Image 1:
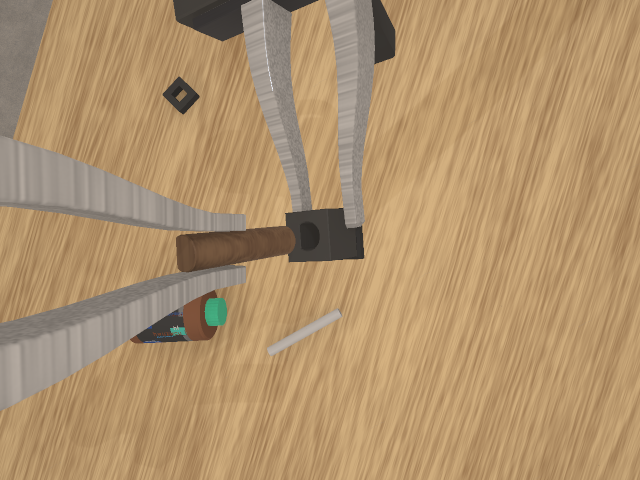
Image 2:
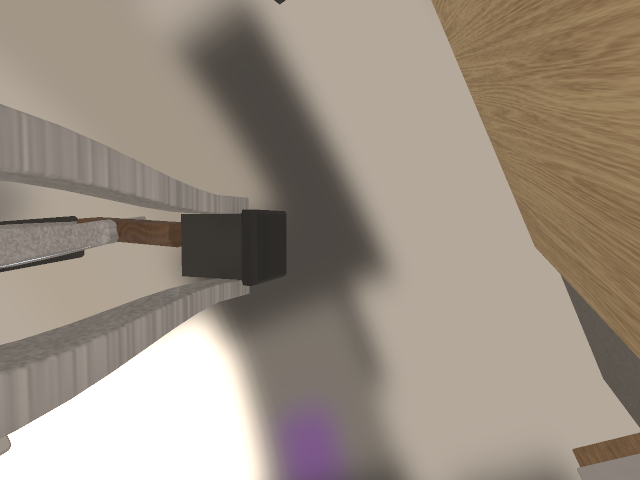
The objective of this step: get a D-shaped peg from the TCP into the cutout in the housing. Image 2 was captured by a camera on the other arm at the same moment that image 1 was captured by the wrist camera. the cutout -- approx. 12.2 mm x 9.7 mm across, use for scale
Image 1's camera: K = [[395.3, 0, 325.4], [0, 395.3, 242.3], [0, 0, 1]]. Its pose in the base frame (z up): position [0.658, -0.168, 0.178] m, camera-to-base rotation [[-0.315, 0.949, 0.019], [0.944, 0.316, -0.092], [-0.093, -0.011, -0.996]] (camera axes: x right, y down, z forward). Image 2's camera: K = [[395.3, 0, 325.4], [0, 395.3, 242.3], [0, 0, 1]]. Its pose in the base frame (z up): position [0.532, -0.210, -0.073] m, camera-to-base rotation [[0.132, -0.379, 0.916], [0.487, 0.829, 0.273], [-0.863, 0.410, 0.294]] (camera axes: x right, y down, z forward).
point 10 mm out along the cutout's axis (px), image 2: [178, 243]
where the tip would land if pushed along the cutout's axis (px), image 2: [201, 232]
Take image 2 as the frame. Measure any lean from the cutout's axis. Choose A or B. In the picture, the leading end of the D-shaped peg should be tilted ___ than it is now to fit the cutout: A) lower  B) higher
B
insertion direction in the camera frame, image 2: [0.94, 0.02, -0.34]
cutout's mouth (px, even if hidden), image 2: [200, 243]
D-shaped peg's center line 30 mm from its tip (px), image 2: [121, 227]
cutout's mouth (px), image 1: [307, 236]
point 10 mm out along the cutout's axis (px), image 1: [293, 237]
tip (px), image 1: [284, 240]
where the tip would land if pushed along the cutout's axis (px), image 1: [299, 239]
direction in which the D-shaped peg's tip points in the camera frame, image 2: [0.93, 0.07, -0.37]
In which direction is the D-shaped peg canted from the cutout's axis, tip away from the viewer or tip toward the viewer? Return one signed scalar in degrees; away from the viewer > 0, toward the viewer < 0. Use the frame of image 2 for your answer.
-2
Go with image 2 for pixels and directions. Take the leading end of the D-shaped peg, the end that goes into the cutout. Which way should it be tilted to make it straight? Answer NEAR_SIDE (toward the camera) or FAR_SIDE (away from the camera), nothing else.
FAR_SIDE
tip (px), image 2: [179, 232]
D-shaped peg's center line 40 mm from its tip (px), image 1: [206, 250]
